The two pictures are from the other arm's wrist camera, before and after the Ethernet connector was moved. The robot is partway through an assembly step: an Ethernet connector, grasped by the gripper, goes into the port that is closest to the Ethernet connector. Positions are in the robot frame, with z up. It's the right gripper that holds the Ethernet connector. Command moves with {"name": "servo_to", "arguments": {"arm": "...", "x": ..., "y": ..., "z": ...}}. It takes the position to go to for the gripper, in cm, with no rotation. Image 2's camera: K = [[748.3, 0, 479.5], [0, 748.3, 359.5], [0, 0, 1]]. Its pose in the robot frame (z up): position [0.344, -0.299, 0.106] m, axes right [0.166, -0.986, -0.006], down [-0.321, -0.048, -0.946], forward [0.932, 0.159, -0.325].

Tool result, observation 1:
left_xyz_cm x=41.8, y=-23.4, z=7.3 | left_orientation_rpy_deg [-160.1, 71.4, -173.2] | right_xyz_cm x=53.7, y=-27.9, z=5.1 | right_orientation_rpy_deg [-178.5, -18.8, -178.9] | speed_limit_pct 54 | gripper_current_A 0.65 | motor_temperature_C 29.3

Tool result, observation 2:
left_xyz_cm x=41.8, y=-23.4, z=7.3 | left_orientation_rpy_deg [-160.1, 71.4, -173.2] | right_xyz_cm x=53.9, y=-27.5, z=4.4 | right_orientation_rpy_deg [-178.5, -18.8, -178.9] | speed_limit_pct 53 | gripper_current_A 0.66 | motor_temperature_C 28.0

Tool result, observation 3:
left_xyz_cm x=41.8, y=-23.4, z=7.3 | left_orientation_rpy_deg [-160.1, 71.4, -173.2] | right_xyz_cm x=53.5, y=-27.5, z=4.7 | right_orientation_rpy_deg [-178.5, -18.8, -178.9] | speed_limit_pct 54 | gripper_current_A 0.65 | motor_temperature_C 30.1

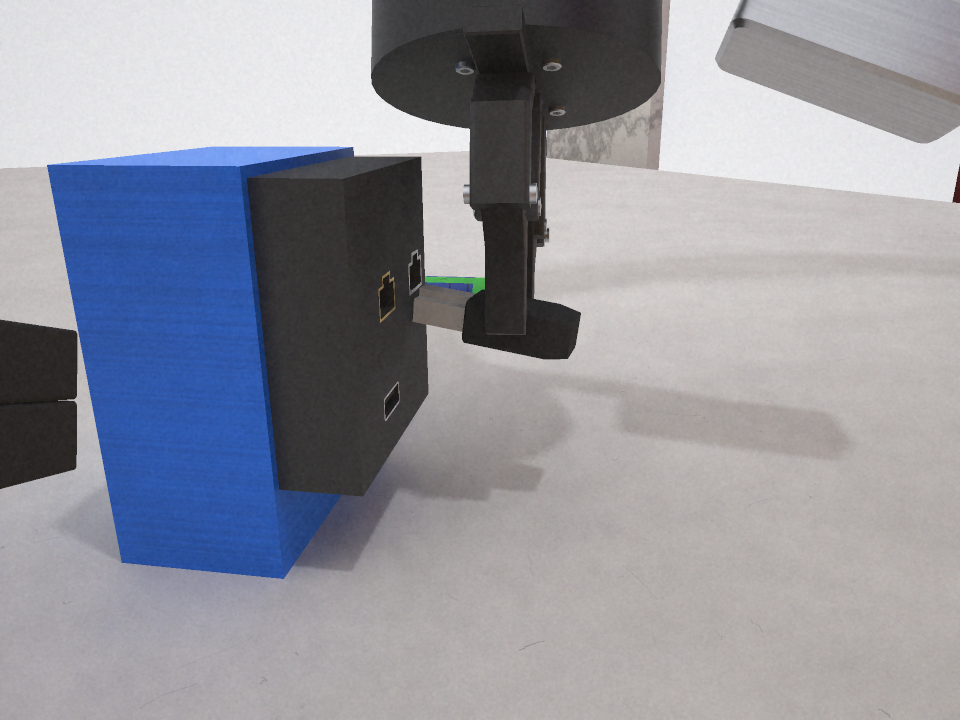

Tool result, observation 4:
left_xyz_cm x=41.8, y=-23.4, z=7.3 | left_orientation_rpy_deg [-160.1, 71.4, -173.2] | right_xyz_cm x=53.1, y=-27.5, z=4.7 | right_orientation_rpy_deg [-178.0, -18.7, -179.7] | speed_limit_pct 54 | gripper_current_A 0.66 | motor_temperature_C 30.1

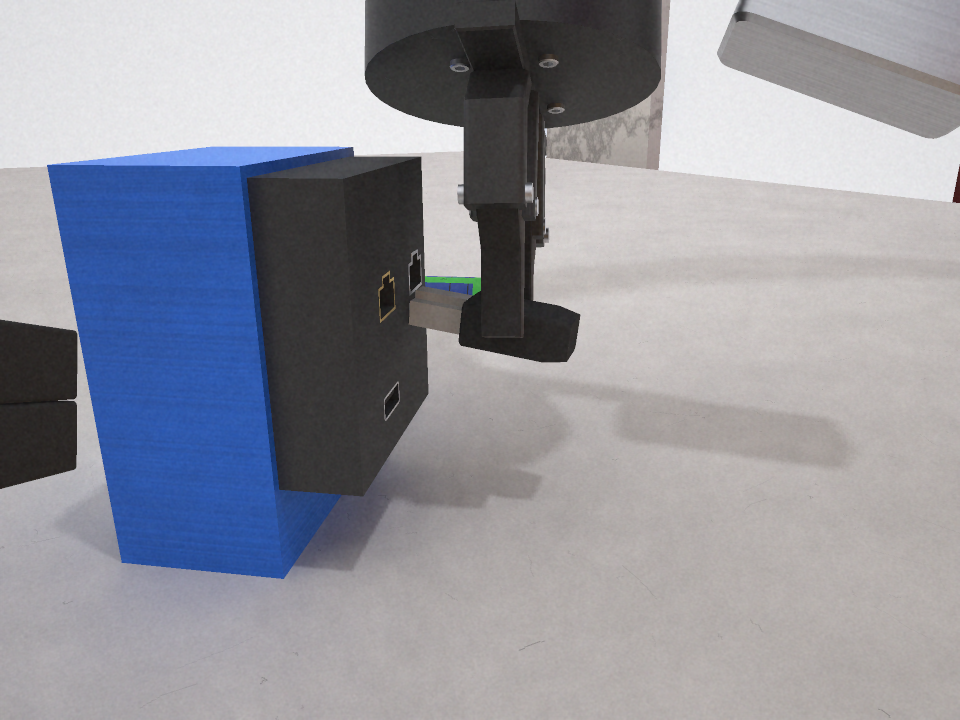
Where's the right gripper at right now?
x=53.1, y=-27.5, z=4.7
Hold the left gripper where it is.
{"name": "servo_to", "arguments": {"arm": "left", "x": 41.8, "y": -23.4, "z": 7.3}}
